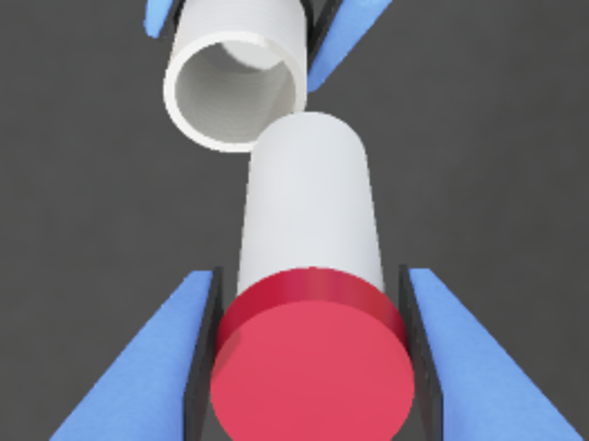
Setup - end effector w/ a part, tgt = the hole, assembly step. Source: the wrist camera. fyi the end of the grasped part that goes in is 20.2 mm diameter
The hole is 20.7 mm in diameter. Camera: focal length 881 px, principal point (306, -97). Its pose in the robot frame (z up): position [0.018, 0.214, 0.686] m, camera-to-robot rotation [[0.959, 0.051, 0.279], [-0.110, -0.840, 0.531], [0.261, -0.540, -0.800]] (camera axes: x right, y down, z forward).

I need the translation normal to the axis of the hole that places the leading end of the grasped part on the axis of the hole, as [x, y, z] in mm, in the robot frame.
[-13.9, 9.0, 7.3]
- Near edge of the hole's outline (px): (236, 40)
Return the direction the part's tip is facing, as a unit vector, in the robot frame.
[0.25, 0.72, -0.64]
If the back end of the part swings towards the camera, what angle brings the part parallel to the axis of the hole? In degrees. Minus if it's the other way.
-7
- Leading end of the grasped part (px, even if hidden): (308, 161)
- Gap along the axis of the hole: 1 mm
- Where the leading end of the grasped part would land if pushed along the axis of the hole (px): (308, 156)
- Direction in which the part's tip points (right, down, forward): [-0.01, -0.25, 0.97]
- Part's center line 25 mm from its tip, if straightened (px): (309, 270)
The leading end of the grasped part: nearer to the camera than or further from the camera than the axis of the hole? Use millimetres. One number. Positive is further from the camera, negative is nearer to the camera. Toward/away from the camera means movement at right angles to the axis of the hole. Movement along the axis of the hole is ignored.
+12
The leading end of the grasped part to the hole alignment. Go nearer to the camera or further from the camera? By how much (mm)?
12 mm nearer
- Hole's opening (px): (235, 93)
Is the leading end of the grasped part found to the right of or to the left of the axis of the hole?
Right
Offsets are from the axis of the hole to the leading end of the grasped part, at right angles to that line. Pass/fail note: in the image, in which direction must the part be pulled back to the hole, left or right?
Left
